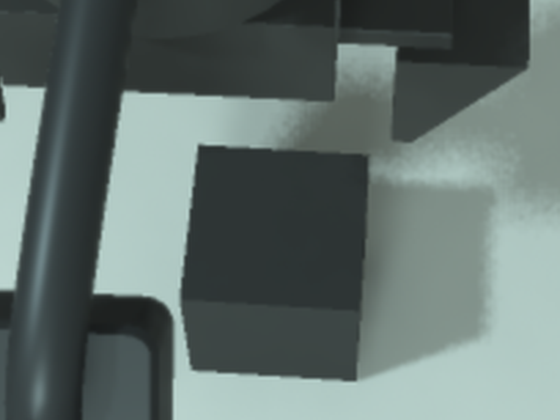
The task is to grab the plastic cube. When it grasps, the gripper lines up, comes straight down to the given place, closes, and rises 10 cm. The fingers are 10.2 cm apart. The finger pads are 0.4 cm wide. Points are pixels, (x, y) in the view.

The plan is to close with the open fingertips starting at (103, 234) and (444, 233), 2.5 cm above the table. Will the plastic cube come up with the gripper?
Yes.
